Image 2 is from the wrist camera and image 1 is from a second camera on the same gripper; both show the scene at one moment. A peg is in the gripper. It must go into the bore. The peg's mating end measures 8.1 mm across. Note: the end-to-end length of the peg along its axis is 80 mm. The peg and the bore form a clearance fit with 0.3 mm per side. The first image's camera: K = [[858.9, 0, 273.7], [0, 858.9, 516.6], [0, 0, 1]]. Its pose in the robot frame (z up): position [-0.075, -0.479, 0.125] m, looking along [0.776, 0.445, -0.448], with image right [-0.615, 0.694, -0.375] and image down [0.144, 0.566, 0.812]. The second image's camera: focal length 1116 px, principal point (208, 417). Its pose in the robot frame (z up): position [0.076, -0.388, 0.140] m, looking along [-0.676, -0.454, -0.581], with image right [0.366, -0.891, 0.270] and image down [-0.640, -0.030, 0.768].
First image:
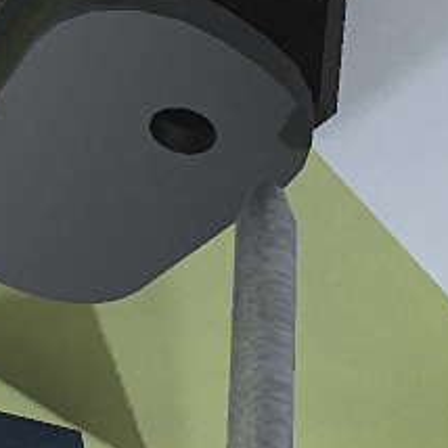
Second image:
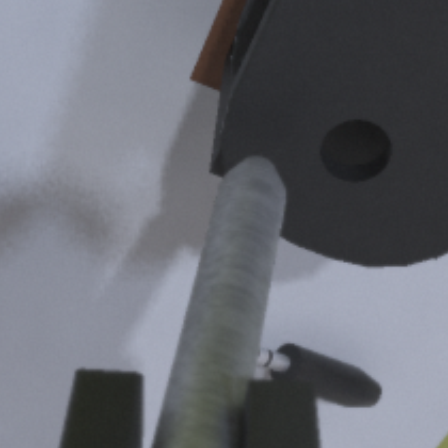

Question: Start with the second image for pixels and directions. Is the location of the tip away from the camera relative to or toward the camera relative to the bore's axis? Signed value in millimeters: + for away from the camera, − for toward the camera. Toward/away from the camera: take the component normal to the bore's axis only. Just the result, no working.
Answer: 0

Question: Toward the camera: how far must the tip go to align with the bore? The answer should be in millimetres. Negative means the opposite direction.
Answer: 0

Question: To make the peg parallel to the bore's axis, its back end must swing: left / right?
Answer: Right

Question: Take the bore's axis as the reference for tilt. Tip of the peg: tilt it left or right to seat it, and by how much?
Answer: Left by 4°

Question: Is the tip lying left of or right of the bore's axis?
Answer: Left

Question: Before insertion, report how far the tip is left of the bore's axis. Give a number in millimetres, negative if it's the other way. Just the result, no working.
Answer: 12

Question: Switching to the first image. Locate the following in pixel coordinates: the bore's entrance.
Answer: (182, 131)

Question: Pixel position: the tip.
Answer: (267, 193)

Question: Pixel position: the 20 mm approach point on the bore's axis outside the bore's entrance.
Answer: (163, 269)

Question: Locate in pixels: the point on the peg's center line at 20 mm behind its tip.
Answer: (263, 334)

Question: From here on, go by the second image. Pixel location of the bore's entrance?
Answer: (355, 151)

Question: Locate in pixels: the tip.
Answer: (256, 172)

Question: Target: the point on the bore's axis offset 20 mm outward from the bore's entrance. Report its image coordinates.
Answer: (359, 248)

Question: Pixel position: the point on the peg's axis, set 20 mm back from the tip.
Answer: (234, 273)

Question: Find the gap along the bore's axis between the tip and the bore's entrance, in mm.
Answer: 6 mm

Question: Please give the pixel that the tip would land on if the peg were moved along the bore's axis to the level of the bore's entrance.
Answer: (259, 147)

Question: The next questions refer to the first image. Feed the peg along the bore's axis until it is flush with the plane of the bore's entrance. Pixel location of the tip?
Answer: (271, 156)
